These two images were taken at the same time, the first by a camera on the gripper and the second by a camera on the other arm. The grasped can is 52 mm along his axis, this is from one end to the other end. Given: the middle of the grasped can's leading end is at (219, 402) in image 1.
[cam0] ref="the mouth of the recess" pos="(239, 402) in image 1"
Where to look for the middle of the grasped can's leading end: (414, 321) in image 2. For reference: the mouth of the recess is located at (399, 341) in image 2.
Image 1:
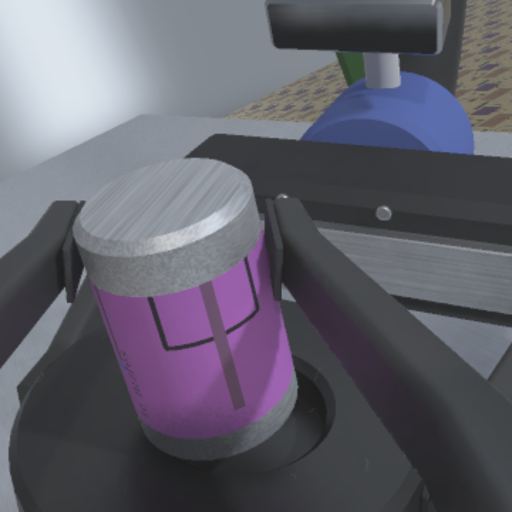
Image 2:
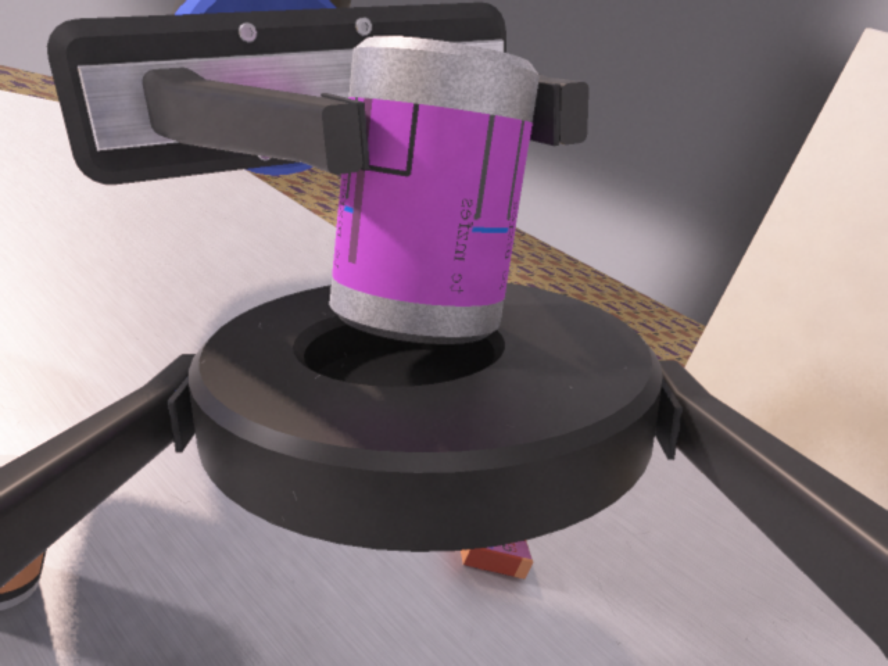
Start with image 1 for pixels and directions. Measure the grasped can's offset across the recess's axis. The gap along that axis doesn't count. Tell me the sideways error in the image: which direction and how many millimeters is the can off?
Left, 4 mm

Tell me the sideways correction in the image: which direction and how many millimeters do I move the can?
Right, 4 mm

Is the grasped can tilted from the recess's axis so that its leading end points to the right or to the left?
right

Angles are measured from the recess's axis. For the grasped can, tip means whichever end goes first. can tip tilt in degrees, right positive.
9

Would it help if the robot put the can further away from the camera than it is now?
Yes

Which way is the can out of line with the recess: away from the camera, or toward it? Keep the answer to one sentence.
It is out of line toward the camera.

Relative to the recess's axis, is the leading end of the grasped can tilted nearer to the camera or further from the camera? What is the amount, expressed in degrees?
3° further

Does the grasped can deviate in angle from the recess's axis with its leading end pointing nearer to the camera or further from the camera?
further
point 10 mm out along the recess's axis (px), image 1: (237, 365)
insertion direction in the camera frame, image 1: [0.08, 0.92, 0.38]
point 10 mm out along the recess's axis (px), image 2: (399, 294)
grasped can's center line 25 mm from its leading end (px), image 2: (429, 199)
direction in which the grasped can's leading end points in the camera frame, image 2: [-0.13, 0.96, 0.26]
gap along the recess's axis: 3 mm
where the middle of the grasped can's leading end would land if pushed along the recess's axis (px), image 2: (414, 333)
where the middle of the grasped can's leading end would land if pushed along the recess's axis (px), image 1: (220, 412)

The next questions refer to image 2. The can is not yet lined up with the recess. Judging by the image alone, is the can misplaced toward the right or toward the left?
Toward the right

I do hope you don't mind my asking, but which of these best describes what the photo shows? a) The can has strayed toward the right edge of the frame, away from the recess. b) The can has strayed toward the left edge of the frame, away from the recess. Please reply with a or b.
a
